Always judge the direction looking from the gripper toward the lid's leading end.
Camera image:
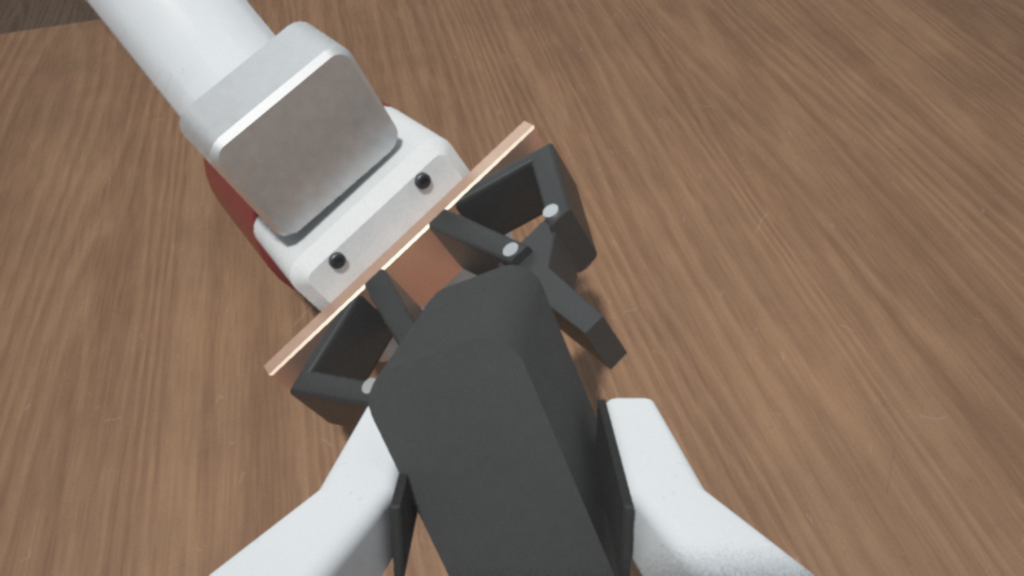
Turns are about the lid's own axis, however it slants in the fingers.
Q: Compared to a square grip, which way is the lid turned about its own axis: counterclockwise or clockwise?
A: Counterclockwise
